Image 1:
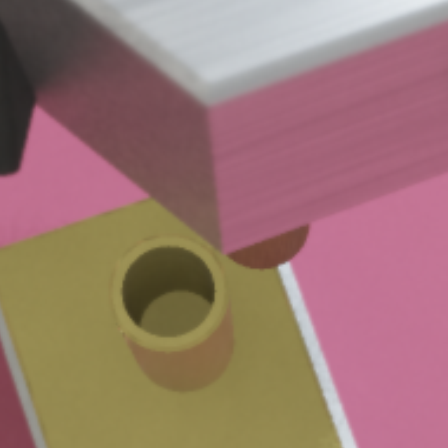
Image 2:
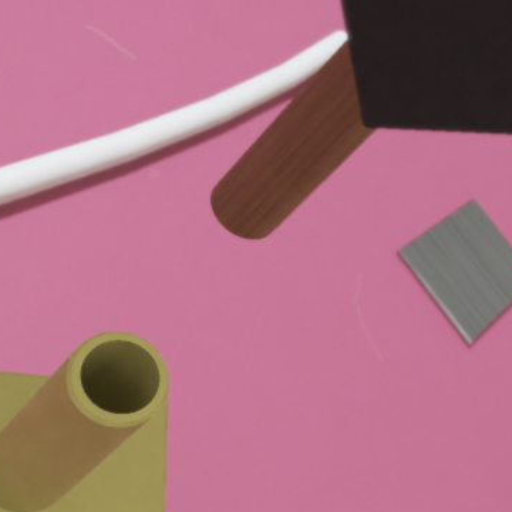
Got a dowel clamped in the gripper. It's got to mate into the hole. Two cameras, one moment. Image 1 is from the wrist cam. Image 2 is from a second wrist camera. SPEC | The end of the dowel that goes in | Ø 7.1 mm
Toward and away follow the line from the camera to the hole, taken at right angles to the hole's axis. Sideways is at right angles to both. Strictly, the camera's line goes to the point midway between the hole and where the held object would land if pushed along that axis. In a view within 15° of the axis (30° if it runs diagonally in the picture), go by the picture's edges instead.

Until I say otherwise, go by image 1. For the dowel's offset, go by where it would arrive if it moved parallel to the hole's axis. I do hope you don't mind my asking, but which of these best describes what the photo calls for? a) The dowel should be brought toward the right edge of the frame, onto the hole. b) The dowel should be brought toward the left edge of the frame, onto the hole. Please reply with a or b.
b

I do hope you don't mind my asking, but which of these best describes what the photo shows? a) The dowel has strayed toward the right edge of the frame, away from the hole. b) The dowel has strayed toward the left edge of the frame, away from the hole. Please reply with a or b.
a

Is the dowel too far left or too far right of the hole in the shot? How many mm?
Right, 8.0 mm
